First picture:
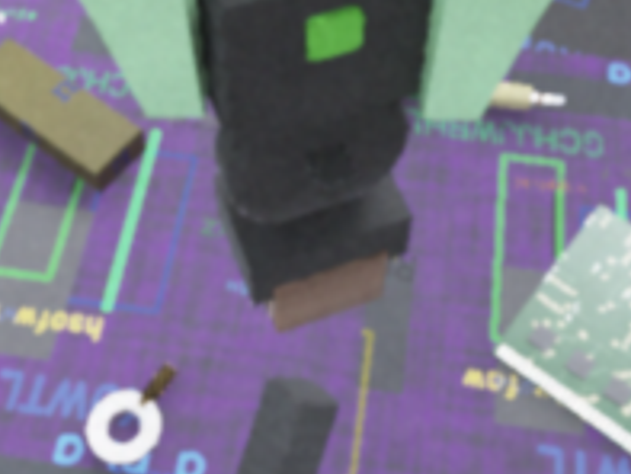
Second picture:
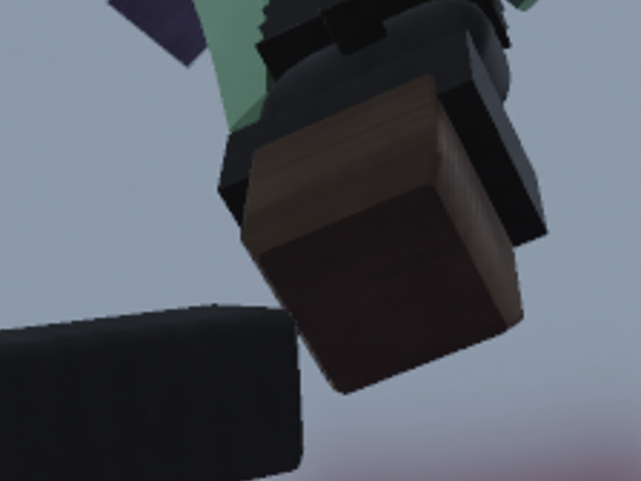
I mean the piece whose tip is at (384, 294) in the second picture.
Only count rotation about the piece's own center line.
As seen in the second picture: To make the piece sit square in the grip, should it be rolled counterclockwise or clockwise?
Counterclockwise

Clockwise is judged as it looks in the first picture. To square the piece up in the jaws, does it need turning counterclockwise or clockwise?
Clockwise

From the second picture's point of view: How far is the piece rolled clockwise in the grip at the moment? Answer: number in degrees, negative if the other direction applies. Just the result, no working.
21
